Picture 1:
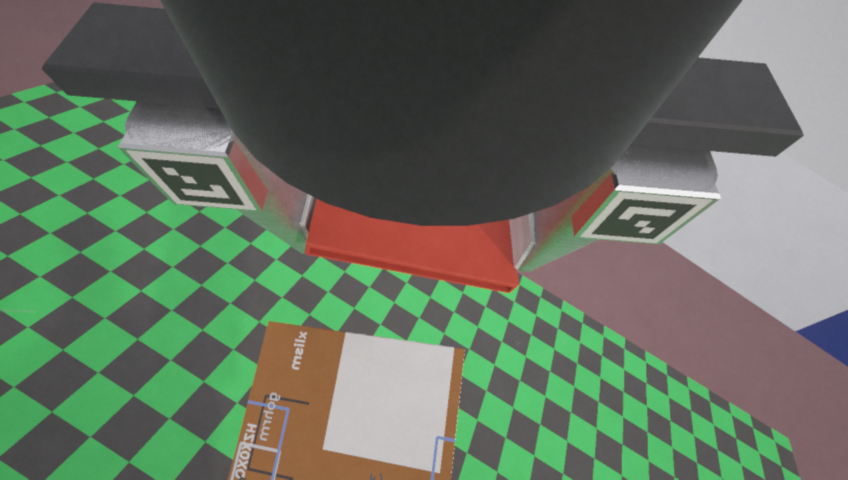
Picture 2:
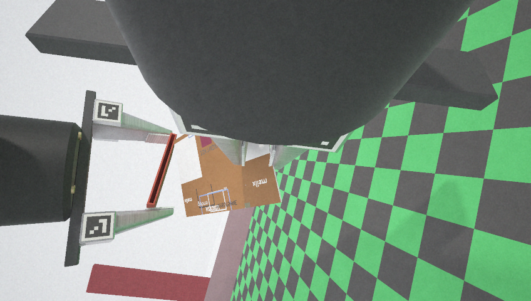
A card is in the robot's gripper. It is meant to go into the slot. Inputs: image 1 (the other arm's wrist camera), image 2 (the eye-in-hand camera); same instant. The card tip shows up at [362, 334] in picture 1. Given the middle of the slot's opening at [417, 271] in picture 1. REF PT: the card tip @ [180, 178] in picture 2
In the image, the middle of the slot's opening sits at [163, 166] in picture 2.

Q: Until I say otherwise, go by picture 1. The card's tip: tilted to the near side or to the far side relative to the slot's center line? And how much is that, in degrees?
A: Near side, 20°
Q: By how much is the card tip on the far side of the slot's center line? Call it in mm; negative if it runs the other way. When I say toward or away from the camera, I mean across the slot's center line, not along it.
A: 11
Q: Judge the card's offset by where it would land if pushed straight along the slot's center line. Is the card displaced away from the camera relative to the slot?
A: Yes
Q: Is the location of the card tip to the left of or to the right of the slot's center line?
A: Left
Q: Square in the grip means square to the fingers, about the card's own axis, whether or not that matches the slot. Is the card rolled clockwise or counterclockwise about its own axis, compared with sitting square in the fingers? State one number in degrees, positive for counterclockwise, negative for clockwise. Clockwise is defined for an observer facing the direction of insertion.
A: 26
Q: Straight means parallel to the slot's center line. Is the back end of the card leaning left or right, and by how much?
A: Left, 5°
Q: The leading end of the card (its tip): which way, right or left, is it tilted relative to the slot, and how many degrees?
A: Right, 5°
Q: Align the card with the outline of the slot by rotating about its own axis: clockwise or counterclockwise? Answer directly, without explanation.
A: Clockwise
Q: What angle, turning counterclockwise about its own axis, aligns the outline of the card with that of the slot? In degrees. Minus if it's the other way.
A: -26
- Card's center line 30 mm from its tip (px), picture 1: [339, 461]
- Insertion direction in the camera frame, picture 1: [0.01, -0.81, 0.59]
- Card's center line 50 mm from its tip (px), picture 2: [222, 161]
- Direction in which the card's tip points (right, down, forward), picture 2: [-0.71, 0.26, 0.66]
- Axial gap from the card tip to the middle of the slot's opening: 14 mm
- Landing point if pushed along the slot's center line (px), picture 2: [178, 183]
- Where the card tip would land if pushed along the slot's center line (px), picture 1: [367, 288]
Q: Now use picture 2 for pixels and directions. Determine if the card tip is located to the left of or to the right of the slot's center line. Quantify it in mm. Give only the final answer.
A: Right, 13 mm
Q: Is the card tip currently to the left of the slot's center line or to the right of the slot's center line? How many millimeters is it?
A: Right, 13 mm
